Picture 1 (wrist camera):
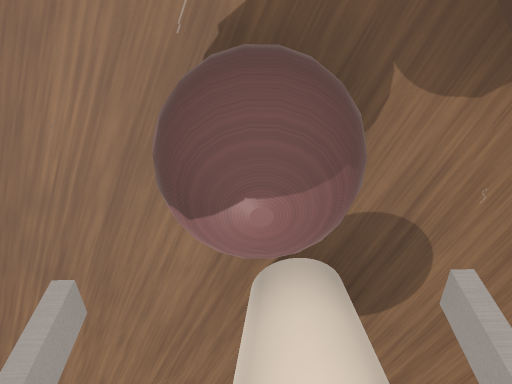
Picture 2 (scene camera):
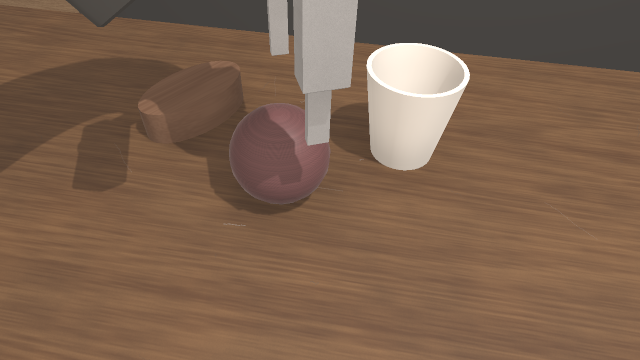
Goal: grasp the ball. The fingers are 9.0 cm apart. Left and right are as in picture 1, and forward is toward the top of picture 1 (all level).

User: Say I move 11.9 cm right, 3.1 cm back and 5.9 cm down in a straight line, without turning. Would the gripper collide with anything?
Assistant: Yes.
